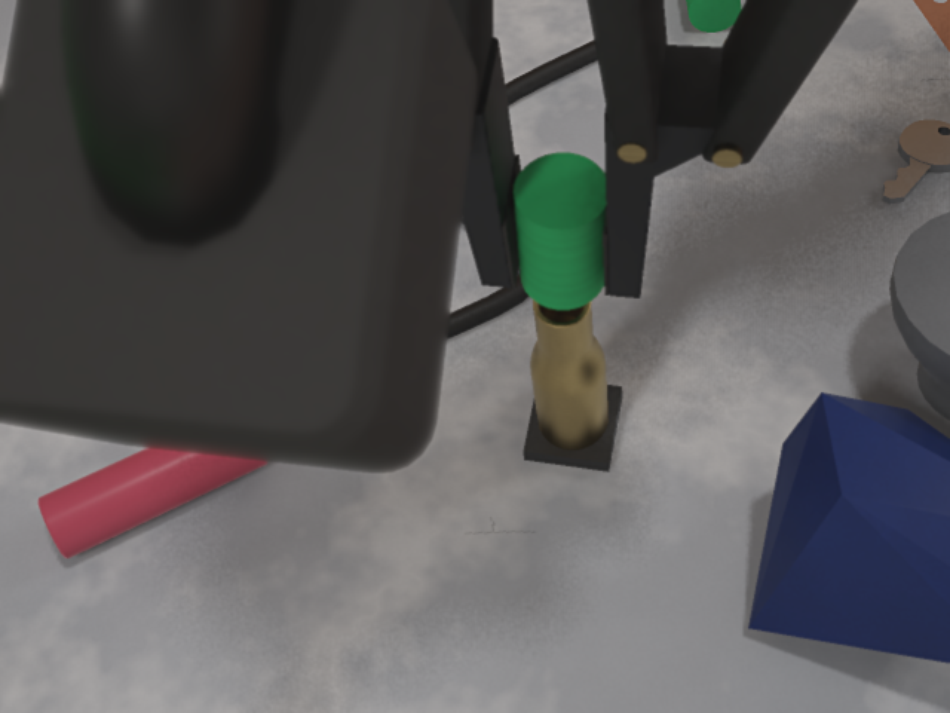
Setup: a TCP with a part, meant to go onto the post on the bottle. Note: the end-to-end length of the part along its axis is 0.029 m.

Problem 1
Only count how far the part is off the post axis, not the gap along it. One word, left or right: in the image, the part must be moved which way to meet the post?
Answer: left

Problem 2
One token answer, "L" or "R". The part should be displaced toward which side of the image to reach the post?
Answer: L

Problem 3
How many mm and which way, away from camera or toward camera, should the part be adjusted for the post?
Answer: 1 mm away from the camera.

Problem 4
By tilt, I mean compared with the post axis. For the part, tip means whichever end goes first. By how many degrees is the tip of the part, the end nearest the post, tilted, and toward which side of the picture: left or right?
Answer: 2° to the left

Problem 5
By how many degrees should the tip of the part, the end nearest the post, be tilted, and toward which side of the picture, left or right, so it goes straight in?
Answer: 2° to the right

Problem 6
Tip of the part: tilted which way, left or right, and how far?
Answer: 2° to the left
